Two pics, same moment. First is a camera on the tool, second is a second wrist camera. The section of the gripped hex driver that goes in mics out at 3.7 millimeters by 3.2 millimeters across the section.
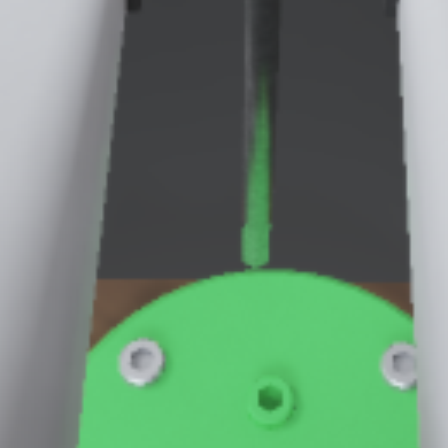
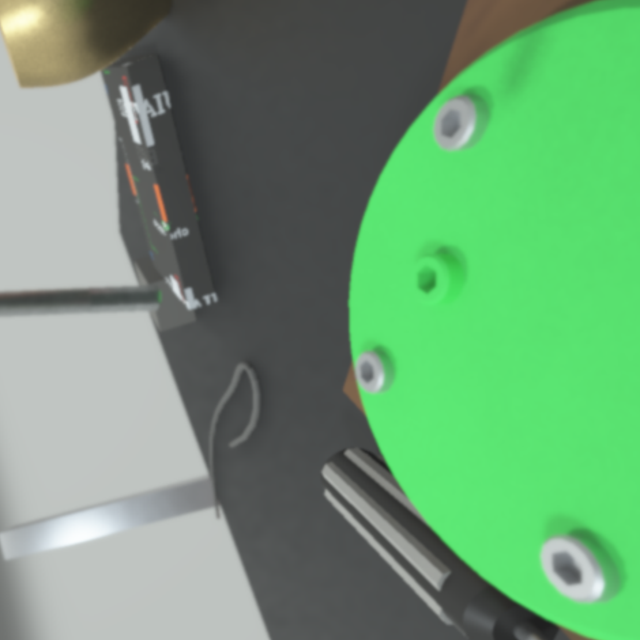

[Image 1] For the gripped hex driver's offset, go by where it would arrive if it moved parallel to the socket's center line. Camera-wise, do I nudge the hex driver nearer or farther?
nearer
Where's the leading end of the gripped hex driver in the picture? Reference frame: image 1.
(255, 256)
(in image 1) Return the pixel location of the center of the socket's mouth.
(270, 398)
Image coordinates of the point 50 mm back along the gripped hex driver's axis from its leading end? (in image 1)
(262, 18)
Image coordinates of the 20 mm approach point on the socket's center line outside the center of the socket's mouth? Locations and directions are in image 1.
(273, 333)
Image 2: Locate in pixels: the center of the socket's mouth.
(426, 279)
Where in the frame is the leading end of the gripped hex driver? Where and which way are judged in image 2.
(157, 297)
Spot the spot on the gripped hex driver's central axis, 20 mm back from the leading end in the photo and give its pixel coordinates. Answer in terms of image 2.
(19, 303)
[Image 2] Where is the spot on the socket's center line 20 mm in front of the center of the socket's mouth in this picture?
(278, 285)
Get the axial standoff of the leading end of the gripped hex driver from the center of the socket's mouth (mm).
35 mm
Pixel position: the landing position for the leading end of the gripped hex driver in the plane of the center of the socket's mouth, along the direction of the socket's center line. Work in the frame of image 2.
(407, 287)
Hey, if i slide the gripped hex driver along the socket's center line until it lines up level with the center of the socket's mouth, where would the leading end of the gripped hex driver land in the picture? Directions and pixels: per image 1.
(252, 377)
